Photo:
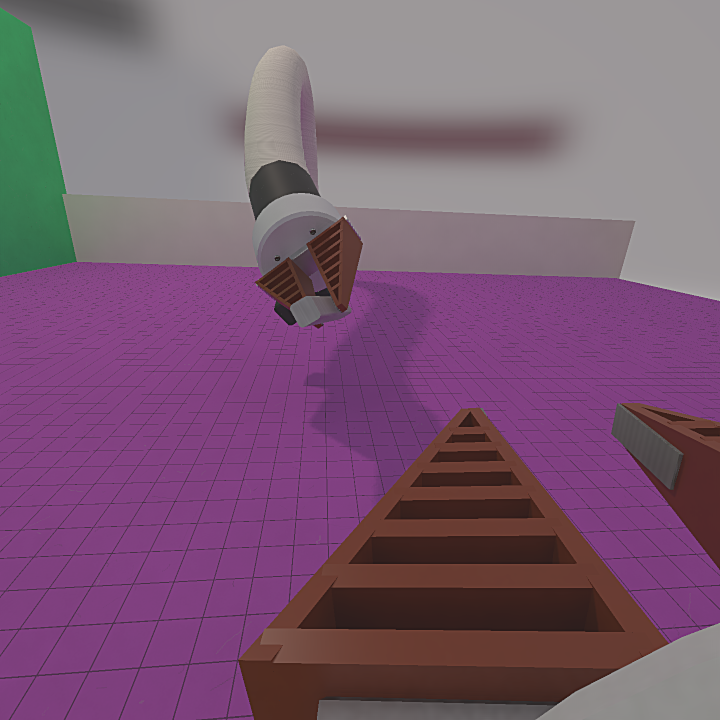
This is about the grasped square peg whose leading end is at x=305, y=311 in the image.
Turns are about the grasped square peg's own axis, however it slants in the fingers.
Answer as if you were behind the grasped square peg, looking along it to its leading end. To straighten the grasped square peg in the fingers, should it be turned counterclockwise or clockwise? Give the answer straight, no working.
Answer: Clockwise
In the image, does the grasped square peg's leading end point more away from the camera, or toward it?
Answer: Toward
